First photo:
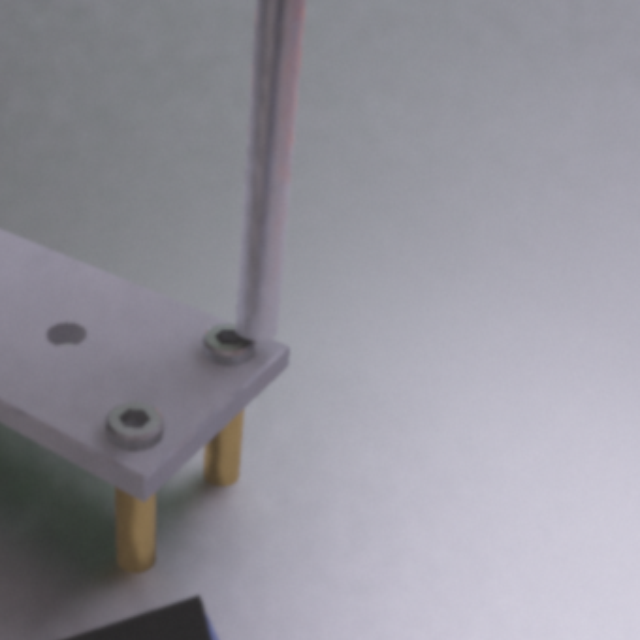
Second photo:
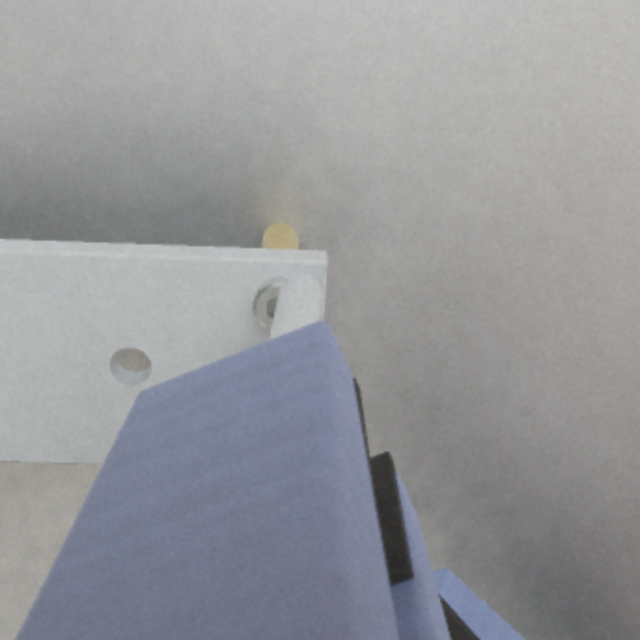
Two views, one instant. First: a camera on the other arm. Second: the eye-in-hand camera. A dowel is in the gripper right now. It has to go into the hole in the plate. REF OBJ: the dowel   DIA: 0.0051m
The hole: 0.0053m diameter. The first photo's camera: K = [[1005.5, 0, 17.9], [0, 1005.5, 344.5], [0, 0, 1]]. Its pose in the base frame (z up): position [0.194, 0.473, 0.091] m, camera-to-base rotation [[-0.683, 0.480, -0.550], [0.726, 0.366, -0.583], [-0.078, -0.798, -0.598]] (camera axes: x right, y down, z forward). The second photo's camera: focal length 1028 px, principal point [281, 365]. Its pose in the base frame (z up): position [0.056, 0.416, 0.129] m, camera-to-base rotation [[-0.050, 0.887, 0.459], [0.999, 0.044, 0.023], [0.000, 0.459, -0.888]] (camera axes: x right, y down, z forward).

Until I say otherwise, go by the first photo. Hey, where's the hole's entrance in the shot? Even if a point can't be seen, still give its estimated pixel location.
[66, 334]
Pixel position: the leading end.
[256, 330]
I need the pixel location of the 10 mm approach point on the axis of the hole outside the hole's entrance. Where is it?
[62, 269]
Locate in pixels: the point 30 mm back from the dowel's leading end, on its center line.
[274, 89]
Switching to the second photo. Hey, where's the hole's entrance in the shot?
[130, 366]
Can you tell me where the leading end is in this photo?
[300, 294]
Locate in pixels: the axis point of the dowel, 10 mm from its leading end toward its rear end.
[296, 320]
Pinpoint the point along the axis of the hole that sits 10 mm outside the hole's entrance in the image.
[119, 405]
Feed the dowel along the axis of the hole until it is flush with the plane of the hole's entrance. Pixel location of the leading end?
[300, 285]
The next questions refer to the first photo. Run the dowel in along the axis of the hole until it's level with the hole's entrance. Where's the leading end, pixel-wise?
[254, 347]
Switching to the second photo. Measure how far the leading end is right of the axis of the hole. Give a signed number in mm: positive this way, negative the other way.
19.4
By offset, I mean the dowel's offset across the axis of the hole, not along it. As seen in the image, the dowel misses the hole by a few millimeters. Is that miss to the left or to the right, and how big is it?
To the right, 19.4 mm
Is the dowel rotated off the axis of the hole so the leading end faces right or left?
Right
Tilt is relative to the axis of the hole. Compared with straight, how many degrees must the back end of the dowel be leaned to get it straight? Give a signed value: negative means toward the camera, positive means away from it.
+6°
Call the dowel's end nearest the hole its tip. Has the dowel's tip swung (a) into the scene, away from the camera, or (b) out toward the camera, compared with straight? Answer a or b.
a
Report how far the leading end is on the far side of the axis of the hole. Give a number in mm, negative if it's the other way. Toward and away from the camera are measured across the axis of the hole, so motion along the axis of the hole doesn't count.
-14.2
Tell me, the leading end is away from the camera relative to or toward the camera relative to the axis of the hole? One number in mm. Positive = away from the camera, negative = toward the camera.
-14.2
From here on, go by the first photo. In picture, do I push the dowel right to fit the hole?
No
